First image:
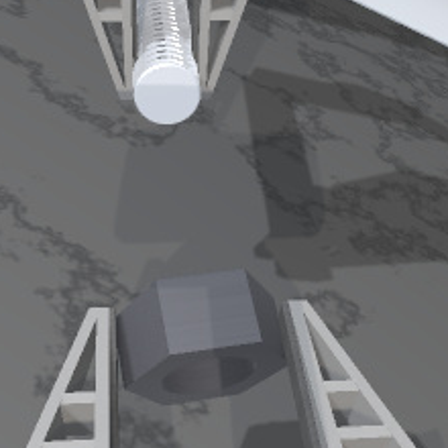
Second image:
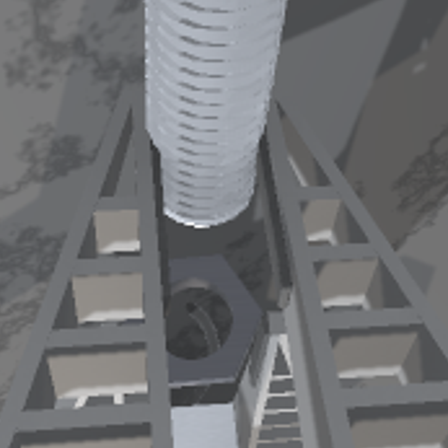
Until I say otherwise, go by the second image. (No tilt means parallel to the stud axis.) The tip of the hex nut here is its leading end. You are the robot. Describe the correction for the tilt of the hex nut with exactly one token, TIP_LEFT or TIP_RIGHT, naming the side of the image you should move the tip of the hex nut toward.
TIP_RIGHT
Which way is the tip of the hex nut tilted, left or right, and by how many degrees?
Left, 4.0 degrees
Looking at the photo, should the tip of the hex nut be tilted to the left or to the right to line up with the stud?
To the right.
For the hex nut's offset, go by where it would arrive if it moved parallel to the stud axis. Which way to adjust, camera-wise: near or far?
Near.
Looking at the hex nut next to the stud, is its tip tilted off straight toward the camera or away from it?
Its tip is tilted off toward the camera.
